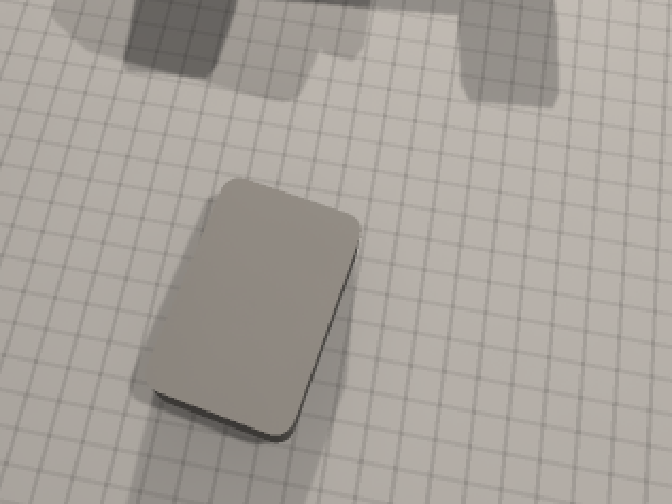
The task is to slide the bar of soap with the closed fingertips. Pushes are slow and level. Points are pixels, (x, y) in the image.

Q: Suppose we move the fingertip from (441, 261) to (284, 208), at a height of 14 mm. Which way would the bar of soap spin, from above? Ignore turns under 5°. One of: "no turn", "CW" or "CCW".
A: CCW
